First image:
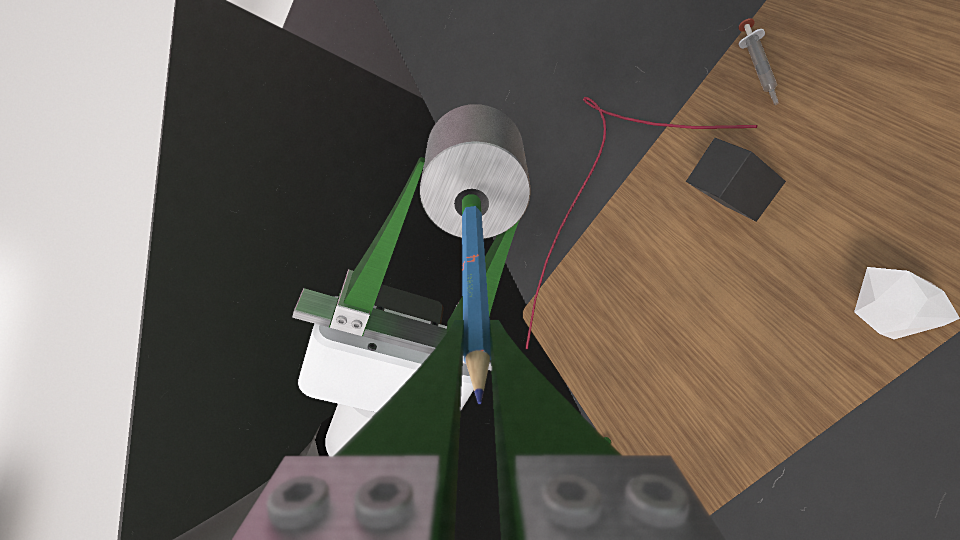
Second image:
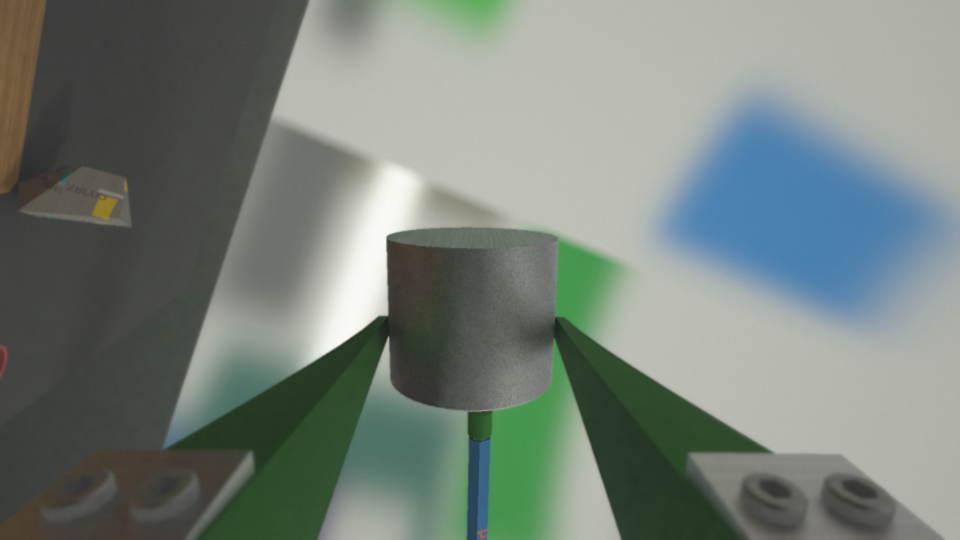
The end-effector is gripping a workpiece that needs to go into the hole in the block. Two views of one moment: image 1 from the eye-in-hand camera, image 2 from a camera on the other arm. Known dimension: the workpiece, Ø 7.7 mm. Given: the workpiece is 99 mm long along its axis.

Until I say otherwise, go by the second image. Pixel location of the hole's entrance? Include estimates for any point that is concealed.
[469, 381]

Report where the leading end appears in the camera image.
[480, 406]

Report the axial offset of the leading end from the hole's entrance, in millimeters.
11.7 mm

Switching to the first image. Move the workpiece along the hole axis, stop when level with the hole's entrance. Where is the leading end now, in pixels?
[471, 187]

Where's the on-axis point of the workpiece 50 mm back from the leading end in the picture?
[474, 277]

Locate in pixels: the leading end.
[471, 201]

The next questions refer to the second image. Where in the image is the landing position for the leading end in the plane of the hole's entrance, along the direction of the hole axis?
[480, 370]

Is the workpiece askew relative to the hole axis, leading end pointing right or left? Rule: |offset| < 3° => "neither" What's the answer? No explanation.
neither

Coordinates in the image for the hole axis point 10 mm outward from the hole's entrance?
[469, 413]

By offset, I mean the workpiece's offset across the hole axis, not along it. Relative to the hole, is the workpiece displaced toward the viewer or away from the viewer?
Away from the viewer

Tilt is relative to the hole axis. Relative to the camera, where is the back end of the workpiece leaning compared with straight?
Away from the camera

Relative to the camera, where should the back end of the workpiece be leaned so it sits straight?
Toward the camera

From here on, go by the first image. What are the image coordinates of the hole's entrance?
[471, 204]

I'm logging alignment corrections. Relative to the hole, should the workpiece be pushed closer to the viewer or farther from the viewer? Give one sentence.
It should be pushed farther from the viewer.

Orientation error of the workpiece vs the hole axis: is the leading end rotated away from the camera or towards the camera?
Away

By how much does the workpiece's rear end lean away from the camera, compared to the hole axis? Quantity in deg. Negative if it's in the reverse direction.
-2

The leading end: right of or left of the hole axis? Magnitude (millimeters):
Left, 0.2 mm
